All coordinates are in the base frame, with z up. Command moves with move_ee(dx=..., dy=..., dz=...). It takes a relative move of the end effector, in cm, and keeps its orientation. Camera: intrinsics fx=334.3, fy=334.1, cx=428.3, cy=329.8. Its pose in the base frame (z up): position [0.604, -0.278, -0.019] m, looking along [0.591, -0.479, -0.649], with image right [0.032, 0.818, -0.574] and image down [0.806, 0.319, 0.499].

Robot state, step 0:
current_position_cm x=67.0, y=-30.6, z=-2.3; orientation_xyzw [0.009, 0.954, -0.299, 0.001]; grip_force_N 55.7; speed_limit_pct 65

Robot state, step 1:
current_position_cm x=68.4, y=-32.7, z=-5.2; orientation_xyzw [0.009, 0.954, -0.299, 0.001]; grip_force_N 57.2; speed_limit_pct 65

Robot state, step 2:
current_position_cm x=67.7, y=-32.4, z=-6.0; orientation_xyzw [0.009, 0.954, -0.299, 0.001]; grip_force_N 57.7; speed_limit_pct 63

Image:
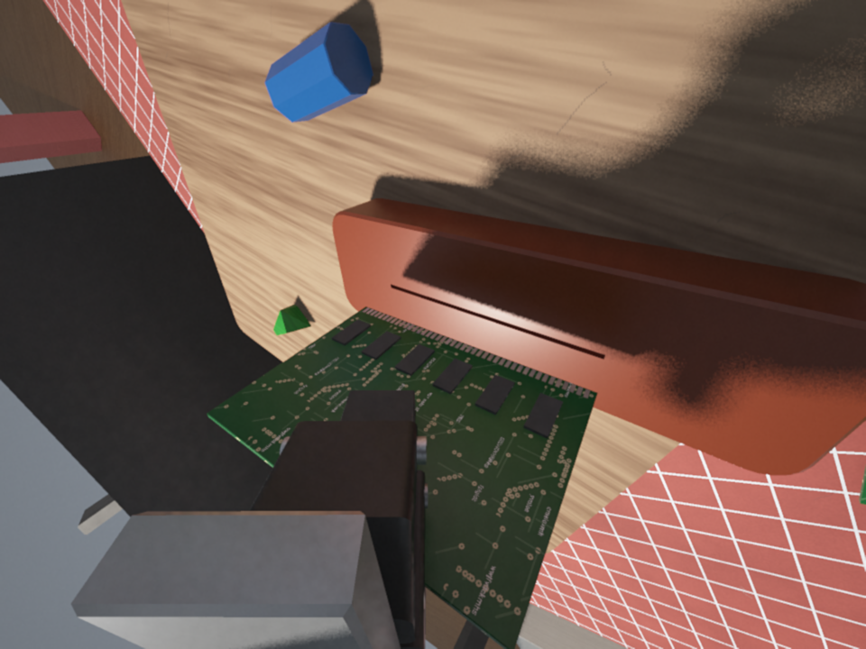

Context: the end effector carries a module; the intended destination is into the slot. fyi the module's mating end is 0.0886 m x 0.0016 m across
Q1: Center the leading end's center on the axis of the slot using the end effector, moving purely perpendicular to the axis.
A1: move_ee(dx=-0.2, dy=-0.2, dz=0.0)
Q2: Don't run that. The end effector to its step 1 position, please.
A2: move_ee(dx=0.7, dy=-0.3, dz=0.8)
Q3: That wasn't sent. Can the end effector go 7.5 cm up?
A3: move_ee(dx=0.0, dy=0.0, dz=7.5)
